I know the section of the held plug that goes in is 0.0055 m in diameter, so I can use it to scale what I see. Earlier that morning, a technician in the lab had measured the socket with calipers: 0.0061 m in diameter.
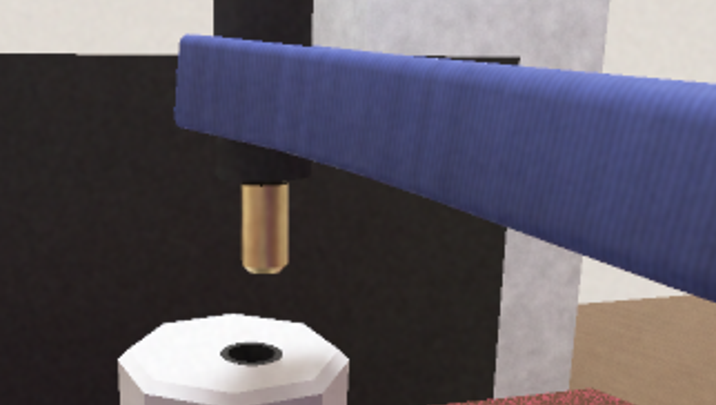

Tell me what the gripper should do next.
Tilt the held plug's tail end 5 degrees nearer to the camera, pivoting on its tip. Shift the held plug 1.5 mm to the left and 1.7 mm further from the camera. Then slide it straight in.
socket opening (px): (251, 353)
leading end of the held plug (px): (264, 270)
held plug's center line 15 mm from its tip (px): (263, 139)
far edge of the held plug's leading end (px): (264, 267)
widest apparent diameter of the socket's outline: 47 px
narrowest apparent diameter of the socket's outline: 18 px
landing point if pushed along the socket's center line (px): (263, 358)
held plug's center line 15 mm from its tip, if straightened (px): (266, 141)
